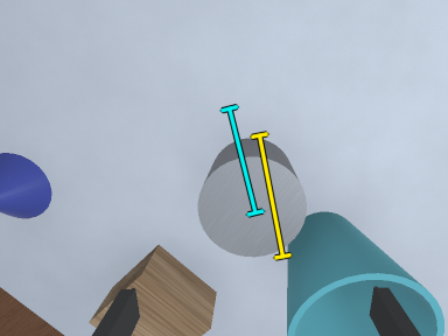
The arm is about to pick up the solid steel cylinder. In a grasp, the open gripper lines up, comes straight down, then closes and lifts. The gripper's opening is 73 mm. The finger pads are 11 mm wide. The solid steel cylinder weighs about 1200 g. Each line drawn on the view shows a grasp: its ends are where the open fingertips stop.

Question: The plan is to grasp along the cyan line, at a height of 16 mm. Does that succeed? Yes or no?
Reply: No
